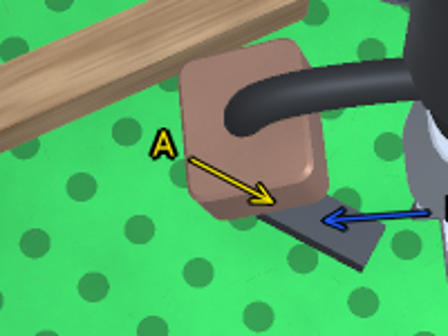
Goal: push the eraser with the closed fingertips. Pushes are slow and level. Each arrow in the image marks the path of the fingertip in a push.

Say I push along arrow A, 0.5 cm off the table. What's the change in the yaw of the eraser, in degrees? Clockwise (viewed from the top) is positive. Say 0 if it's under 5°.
0
